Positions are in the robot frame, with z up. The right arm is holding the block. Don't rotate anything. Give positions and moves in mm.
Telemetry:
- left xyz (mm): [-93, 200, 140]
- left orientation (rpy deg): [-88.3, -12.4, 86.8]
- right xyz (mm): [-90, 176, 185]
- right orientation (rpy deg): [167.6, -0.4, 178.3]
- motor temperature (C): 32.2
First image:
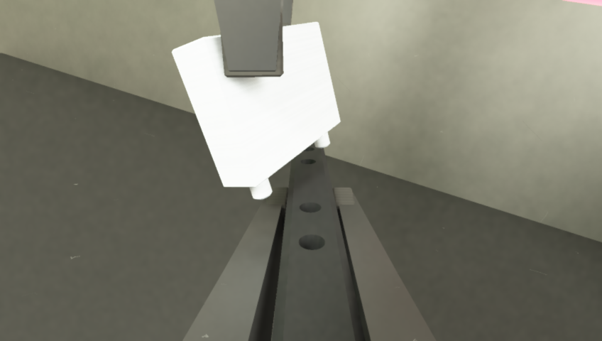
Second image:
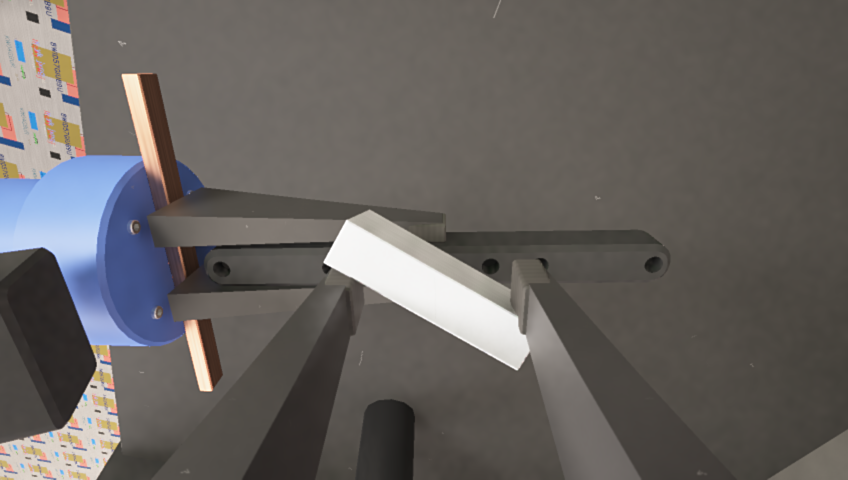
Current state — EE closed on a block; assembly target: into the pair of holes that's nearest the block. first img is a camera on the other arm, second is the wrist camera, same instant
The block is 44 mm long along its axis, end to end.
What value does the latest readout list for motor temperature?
32.2 C
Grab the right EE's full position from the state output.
[-90, 176, 185]
